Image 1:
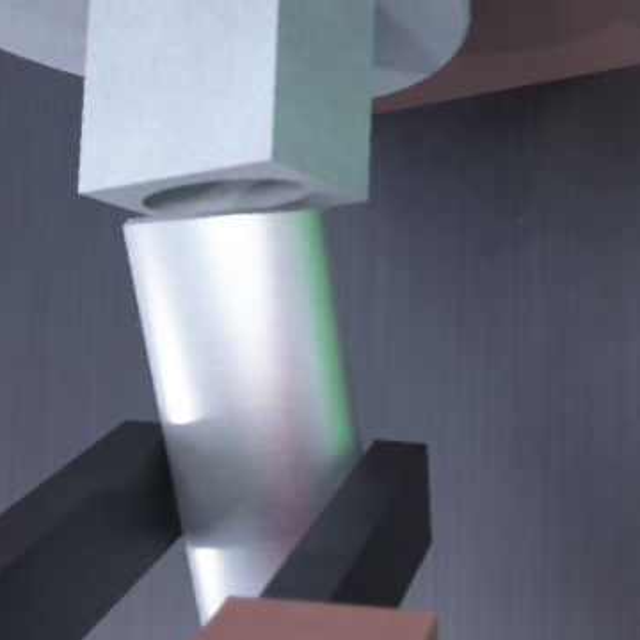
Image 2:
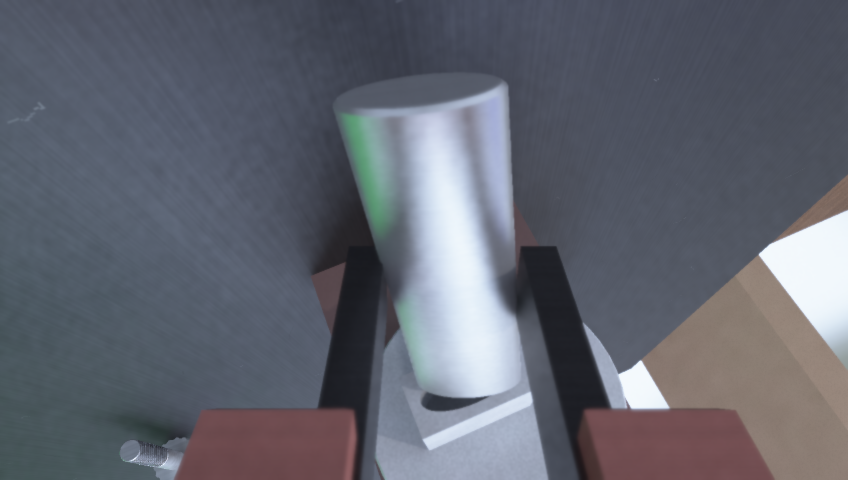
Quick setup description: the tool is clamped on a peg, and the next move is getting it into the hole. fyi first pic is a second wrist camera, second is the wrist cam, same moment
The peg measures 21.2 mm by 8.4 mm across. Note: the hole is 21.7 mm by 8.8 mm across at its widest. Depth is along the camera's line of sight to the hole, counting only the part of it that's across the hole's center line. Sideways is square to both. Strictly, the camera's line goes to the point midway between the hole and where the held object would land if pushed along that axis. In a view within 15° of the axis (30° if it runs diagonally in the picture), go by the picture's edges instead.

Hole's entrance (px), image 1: (224,197)
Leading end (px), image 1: (224,211)
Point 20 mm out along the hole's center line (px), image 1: (215,387)
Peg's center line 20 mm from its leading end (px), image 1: (256,399)
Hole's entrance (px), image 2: (468,382)
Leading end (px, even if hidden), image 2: (468,380)
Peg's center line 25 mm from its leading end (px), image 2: (455,306)
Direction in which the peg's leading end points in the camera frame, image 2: [0.15, 0.69, 0.71]
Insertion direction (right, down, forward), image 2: [0.07, 0.44, 0.90]
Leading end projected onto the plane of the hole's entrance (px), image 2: (468,381)
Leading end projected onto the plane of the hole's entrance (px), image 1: (224,197)
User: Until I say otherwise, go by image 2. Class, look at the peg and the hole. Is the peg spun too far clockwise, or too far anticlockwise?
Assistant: clockwise
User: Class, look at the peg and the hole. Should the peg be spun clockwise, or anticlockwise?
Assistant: anticlockwise
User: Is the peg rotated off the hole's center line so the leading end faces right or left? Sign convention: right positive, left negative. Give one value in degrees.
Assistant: 5
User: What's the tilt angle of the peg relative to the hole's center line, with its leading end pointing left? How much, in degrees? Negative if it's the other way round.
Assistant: -5
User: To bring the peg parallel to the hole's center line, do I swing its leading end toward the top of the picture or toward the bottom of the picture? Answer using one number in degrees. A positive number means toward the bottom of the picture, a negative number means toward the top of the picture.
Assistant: -18
